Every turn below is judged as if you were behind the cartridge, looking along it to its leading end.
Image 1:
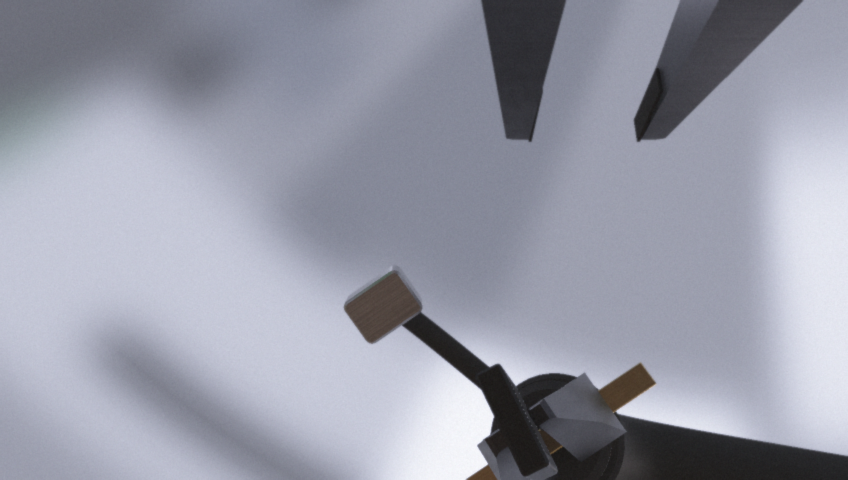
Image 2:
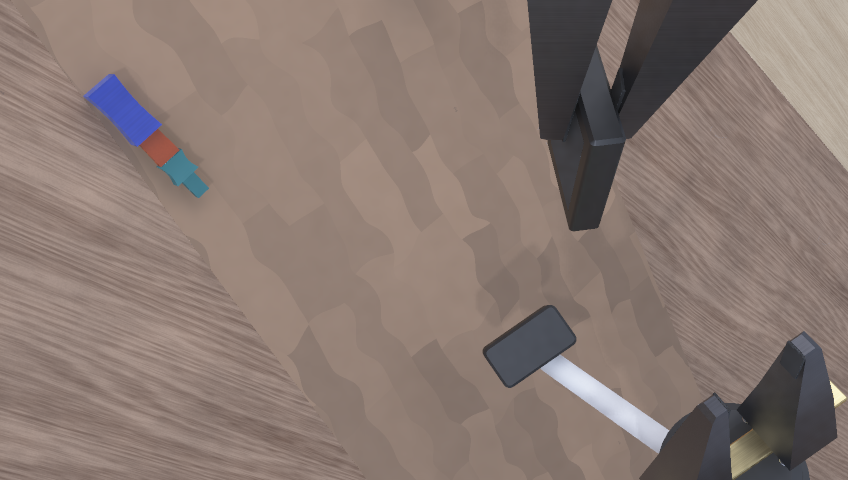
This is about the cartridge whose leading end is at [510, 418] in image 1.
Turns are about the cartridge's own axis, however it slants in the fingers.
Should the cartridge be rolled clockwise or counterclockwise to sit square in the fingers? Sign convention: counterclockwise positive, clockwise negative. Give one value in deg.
-7
